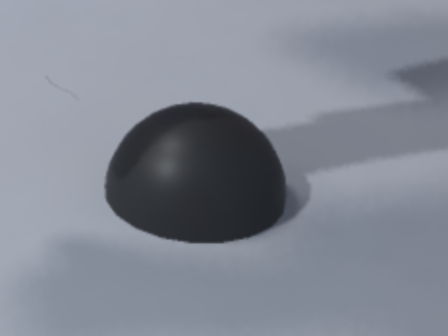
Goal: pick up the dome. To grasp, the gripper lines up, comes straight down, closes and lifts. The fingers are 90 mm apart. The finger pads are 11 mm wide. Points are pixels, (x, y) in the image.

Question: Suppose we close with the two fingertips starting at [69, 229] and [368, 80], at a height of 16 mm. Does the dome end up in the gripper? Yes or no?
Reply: No
